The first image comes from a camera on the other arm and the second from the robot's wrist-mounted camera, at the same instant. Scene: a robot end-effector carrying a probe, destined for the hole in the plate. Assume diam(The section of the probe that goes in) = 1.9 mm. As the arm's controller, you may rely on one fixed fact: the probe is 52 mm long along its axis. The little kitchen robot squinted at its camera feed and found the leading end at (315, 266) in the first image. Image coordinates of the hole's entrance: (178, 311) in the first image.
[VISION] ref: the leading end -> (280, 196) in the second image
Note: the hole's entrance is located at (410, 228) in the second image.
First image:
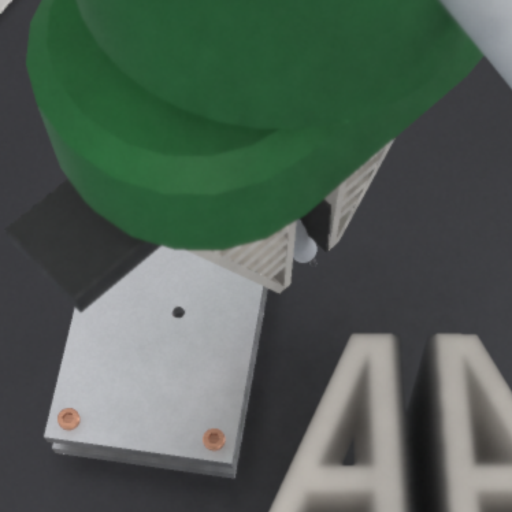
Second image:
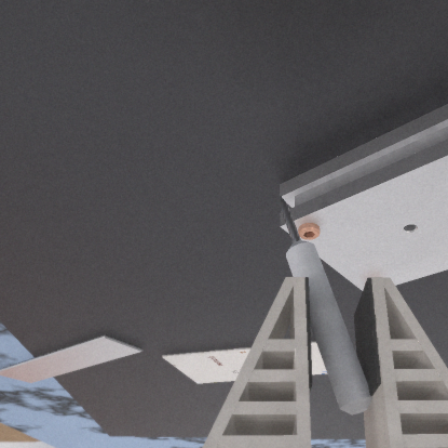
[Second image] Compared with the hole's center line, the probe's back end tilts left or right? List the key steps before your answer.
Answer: Leading end at (280, 196)
50 mm back along its center line: (356, 402)
If it were straight, that would be at (282, 412)
The difference has a component of 72.4 px right
At about 5.22 px/mm, that's 72.4 / 5.22 = 13.9 mm
Its back end leans asin(13.9 / 50) = 16° that way, so its leading end points left
Final answer: right
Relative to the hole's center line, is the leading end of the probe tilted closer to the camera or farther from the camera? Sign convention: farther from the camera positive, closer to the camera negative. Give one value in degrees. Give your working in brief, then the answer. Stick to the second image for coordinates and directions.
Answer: If it were straight, the probe would be seen about 52° from end-on
It's seen about 55° from end-on
Its back end leans 55 - 52 = 3° farther from the camera, so its leading end points closer to the camera
Final answer: -3
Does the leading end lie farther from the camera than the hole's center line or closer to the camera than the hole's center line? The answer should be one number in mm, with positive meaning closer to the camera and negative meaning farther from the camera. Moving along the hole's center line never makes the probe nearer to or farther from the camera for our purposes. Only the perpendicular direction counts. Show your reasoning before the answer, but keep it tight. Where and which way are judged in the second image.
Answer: The second image: leading end at (280, 196), hole at (410, 228)
The first image: leading end at (315, 266), hole at (178, 311)
Let g be the gap along the axis, d the offset away from the second image's camera, and s the offset to the right in the second image
s ≈ -30.9 mm
In the second image it looks -12.2 mm out along the axis: 0.84 g + 0.54 d + 0.07 s = -12.2
In the first image it looks 38.9 mm across the axis (right is positive): -0.64 d - 0.77 s = 38.9
Solving: g = 3.2 mm, d = -23.6 mm
Final answer: 23.6
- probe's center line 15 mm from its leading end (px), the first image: (304, 250)
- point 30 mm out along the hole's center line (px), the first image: (164, 258)
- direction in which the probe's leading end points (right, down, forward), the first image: [0.21, 0.13, 0.97]
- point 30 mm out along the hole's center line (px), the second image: (423, 333)
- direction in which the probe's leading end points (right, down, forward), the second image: [-0.30, -0.89, 0.35]
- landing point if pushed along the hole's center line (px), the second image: (280, 184)
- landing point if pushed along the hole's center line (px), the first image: (315, 272)
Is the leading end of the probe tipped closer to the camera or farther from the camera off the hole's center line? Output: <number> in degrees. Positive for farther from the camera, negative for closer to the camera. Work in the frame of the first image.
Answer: 10
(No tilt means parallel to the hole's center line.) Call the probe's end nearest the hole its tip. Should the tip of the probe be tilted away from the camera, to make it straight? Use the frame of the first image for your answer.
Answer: No
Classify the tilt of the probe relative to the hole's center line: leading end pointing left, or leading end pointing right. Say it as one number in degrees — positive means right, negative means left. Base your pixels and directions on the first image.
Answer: 14
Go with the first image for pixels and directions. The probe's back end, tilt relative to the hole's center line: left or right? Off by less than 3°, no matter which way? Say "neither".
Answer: left
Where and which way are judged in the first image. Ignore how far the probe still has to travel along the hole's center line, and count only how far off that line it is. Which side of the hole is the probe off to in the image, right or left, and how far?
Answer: Right, 38.2 mm
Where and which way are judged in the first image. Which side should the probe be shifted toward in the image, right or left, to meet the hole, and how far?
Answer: Left, 38.2 mm
